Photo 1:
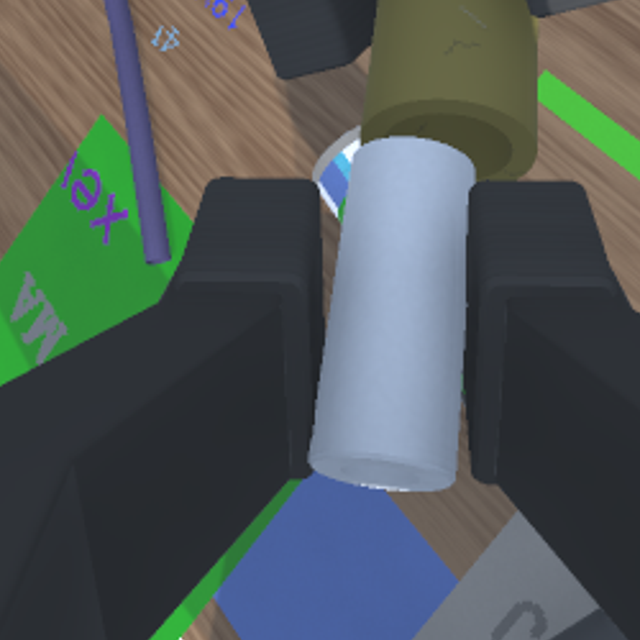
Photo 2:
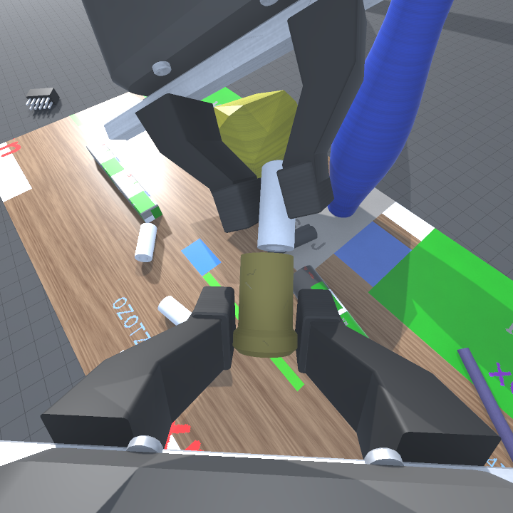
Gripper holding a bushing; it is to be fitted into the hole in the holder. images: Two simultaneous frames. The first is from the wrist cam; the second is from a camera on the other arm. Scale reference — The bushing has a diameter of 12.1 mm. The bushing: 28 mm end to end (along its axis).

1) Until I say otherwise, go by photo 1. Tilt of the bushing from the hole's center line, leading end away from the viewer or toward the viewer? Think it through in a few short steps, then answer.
If it were straight, the bushing would be seen about 60° from end-on
It's seen about 62° from end-on
Its back end leans 62 - 60 = 2° away from the viewer, so its leading end points toward the viewer
So: toward
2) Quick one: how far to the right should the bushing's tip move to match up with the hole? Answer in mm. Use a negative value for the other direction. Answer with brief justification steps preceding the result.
Leading end at (413, 168), hole at (447, 149)
Gap along the axis ≈ 2.5 mm
Pushed straight in, it lands at (415, 145)
Its miss has a component of 32.3 px to the left
Scale that way ≈ 10.11 px/mm
Offset = 32.3 / 10.11 = 3.2 mm
So: 3.2
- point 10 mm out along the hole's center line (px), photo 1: (440, 241)
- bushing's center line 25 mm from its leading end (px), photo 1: (385, 434)
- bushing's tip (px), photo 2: (275, 248)
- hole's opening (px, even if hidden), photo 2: (267, 256)
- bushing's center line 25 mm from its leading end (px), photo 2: (278, 177)
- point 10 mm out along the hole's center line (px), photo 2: (267, 227)
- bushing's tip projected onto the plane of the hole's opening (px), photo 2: (275, 256)
